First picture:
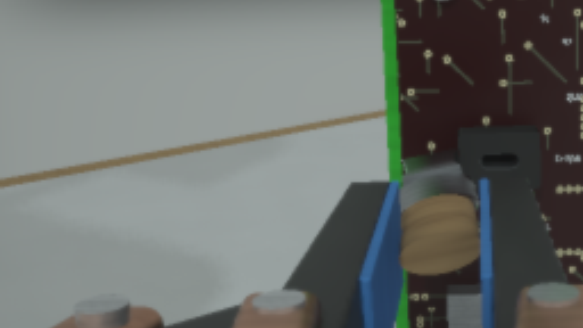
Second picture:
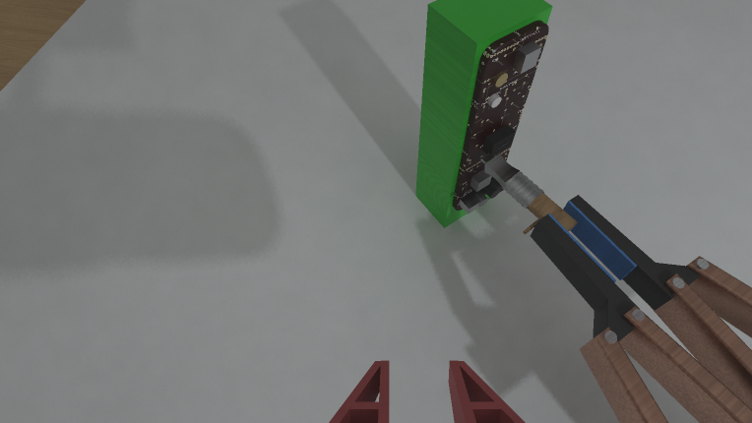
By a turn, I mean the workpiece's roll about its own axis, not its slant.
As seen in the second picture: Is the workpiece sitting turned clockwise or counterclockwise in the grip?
counterclockwise
